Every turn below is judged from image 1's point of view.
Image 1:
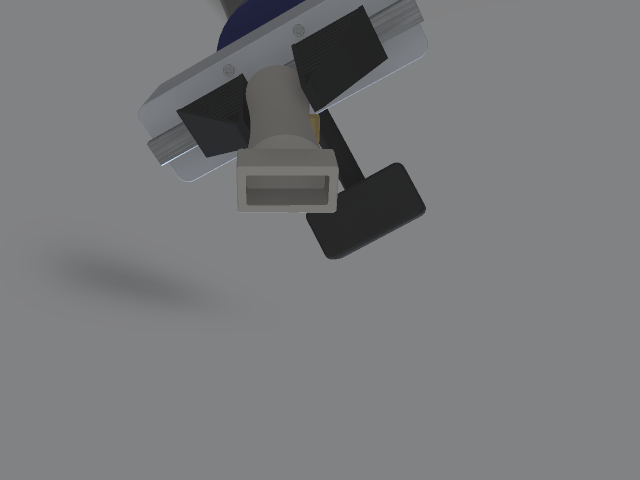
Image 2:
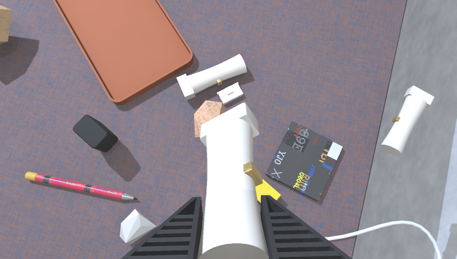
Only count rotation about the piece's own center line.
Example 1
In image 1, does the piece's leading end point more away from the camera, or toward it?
Toward
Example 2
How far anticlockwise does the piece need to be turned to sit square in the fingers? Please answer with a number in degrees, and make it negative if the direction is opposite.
+30
